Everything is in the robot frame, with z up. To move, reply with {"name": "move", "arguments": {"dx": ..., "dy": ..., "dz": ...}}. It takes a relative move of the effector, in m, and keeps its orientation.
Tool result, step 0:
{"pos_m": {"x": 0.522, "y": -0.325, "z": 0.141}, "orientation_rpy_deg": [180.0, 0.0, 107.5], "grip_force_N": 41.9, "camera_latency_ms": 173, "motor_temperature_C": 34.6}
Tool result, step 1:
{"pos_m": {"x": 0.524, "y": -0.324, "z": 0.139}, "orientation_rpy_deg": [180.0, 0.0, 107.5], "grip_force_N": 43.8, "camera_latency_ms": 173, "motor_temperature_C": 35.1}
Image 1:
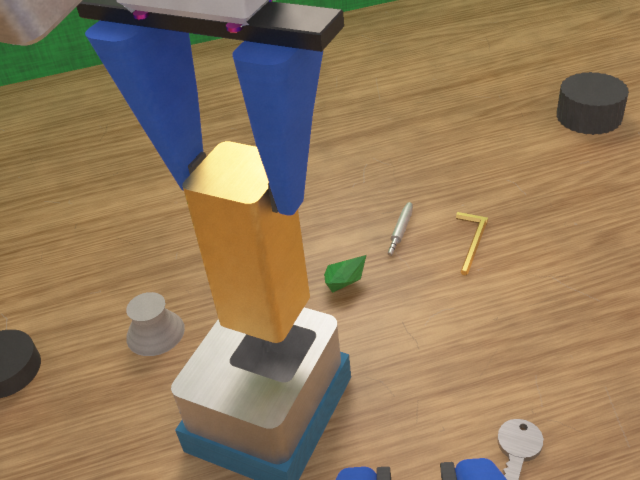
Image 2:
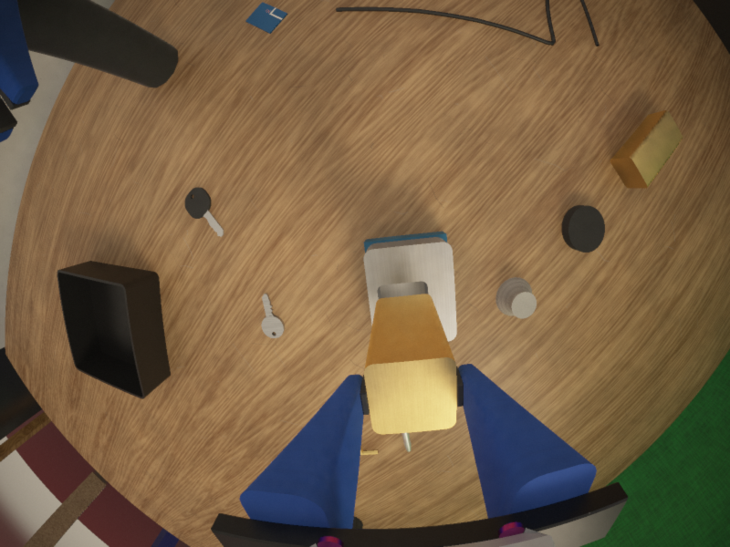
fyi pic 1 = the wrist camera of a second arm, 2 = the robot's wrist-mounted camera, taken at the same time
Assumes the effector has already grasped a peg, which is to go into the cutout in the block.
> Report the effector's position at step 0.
{"x": 0.522, "y": -0.325, "z": 0.141}

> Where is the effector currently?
{"x": 0.524, "y": -0.324, "z": 0.139}

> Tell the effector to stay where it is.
{"name": "move", "arguments": {"dx": 0.000, "dy": 0.000, "dz": 0.000}}
